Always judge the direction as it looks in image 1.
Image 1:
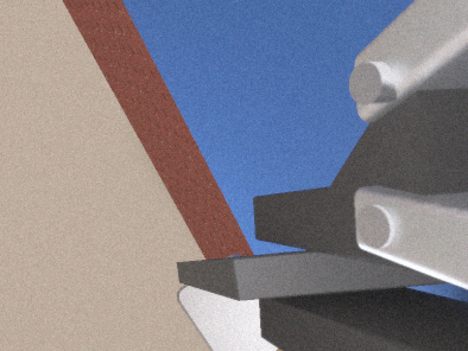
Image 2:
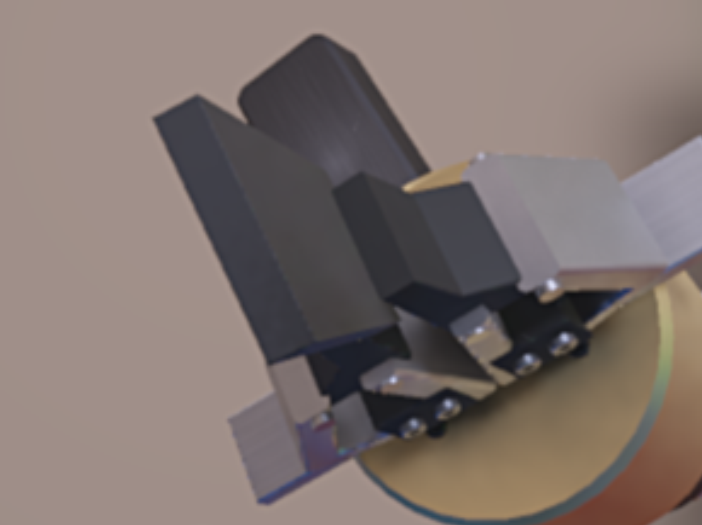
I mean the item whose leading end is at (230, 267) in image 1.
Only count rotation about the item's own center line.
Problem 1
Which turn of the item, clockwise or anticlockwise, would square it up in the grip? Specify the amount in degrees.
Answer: clockwise, 4°
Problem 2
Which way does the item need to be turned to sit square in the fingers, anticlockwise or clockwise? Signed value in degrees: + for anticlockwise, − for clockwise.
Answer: -4
